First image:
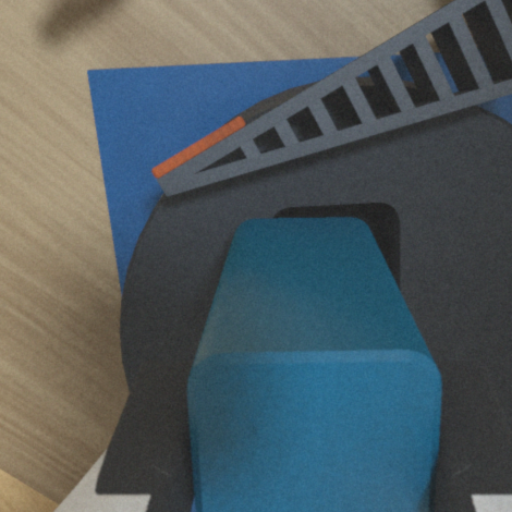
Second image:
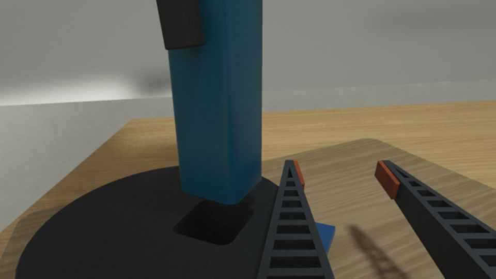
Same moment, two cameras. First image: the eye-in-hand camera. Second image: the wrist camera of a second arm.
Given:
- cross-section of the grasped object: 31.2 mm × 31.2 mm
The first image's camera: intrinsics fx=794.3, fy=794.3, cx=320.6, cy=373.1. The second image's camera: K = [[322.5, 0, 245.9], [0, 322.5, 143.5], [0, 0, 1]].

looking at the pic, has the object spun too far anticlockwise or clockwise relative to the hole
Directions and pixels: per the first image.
clockwise
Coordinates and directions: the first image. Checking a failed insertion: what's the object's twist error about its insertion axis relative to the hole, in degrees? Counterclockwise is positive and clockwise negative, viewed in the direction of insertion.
-2°
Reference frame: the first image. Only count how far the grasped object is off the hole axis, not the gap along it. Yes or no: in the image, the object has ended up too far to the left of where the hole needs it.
Yes
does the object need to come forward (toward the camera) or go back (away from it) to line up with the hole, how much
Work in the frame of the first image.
back, 2 mm
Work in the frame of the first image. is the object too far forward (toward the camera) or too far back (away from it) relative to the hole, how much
too far forward, 2 mm
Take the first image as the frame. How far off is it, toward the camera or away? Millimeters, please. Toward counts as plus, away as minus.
+2 mm
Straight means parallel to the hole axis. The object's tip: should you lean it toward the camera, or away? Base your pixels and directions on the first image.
toward
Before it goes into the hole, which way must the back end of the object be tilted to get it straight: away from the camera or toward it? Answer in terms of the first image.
The back end must be tilted 3° away from the camera.
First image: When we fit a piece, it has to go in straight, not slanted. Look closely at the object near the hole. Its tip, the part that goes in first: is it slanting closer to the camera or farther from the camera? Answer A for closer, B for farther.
B
